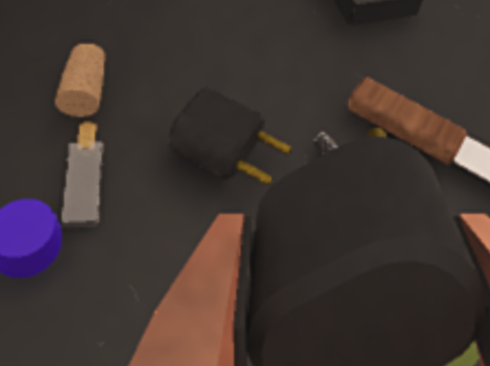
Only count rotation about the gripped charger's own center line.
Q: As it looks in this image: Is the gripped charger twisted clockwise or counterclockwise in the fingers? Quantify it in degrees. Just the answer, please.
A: Counterclockwise, 31°

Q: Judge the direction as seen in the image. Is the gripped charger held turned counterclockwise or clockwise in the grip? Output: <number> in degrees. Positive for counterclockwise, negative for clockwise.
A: 31

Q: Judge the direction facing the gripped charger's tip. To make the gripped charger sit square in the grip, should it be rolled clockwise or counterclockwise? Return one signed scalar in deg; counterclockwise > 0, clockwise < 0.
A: 31

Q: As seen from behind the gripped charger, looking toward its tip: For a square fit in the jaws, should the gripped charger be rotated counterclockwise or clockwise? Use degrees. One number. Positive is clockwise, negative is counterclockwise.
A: 31
